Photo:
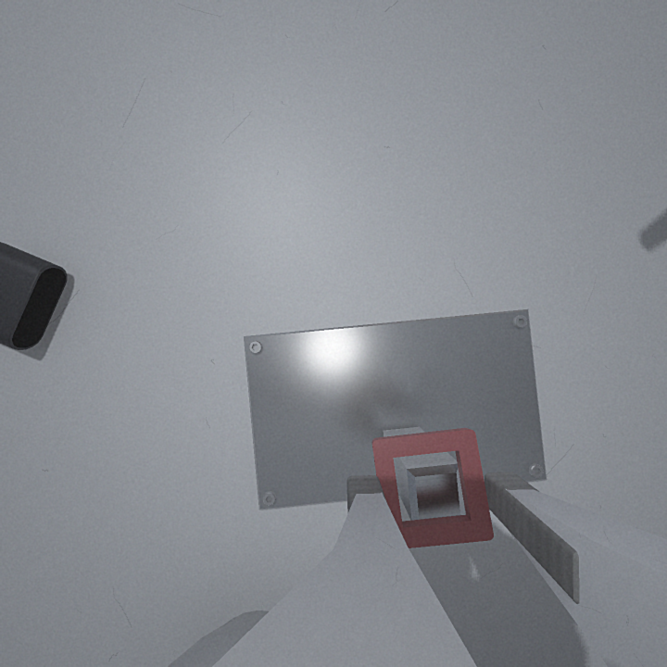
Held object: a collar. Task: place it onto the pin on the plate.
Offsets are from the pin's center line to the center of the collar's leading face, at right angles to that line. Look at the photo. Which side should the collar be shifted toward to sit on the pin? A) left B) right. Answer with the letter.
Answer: B
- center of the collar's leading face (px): (428, 484)
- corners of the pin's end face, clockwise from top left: (414, 477), (456, 472), (460, 514), (419, 519)
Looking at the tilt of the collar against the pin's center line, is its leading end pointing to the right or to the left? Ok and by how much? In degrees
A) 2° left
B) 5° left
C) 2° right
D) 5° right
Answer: D
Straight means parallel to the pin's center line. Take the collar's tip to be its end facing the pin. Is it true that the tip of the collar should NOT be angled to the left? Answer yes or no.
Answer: no
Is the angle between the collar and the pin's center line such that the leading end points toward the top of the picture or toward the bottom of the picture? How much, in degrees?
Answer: 7° down
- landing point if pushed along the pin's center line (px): (423, 477)
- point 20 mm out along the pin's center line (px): (465, 534)
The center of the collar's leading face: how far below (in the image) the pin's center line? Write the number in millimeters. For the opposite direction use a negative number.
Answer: -6
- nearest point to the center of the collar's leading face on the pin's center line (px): (443, 503)
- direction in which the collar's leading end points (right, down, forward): [0.07, 0.15, 0.99]
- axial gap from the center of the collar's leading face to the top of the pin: 5 mm
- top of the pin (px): (437, 495)
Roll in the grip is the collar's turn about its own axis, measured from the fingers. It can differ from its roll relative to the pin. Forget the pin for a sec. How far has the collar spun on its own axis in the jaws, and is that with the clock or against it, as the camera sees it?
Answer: 6 degrees against the clock
